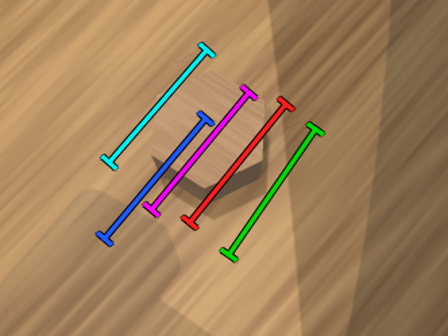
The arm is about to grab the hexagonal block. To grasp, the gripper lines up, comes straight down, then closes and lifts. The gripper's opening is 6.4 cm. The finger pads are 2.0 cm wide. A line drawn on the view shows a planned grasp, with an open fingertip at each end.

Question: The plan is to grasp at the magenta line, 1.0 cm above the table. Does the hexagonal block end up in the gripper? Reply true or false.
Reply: true
